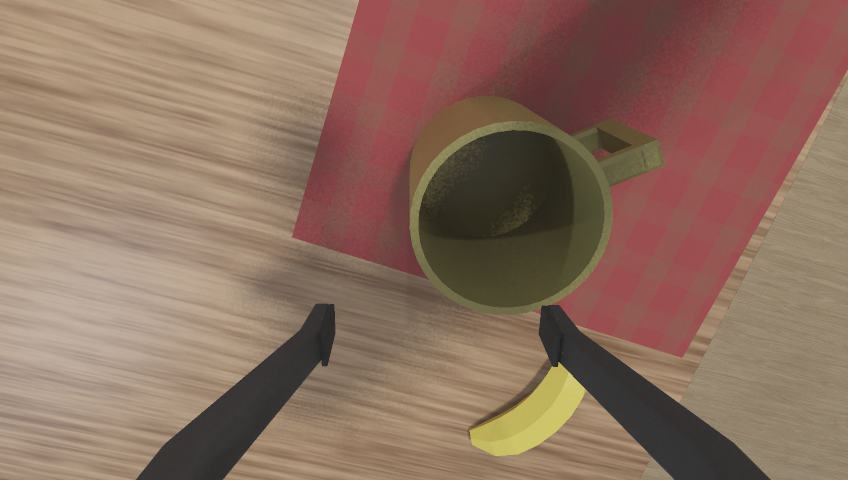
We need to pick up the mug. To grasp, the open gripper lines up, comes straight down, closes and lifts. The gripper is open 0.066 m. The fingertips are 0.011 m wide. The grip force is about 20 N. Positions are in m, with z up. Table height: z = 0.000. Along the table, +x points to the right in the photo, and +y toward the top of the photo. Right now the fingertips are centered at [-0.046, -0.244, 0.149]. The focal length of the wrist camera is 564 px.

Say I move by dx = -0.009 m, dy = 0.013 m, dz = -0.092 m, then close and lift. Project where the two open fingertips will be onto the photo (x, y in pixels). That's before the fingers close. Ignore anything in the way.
[339, 200] and [480, 201]

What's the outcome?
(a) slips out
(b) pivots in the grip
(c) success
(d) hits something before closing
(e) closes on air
c
